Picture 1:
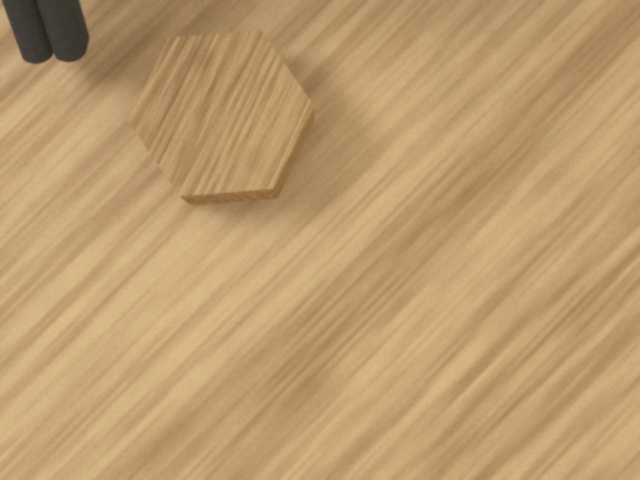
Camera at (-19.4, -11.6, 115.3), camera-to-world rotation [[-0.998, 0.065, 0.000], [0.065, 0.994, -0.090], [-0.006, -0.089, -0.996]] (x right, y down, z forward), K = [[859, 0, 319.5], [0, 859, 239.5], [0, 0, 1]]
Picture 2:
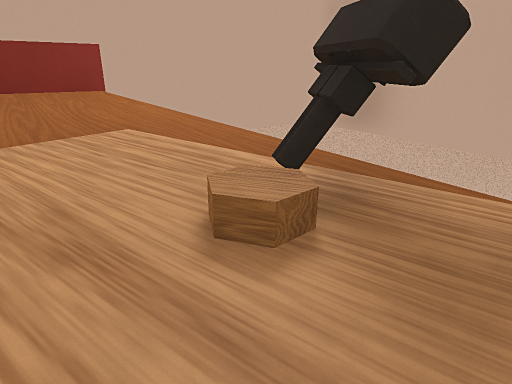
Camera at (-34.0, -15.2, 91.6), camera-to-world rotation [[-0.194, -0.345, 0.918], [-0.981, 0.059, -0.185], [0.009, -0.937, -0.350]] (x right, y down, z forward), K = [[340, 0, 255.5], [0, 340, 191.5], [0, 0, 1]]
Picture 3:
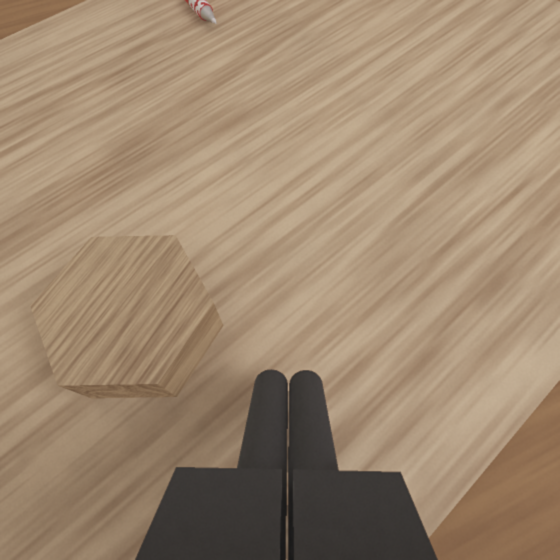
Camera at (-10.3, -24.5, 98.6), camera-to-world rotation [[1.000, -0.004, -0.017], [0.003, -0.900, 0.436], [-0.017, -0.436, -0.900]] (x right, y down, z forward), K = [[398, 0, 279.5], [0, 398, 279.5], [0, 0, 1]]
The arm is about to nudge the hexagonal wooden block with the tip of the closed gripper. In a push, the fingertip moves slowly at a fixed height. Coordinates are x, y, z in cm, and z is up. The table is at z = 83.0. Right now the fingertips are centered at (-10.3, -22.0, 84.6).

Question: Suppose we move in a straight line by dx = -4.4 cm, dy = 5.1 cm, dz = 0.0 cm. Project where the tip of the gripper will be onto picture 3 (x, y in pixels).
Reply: (178, 263)

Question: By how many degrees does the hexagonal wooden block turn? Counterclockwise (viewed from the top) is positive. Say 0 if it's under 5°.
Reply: 43
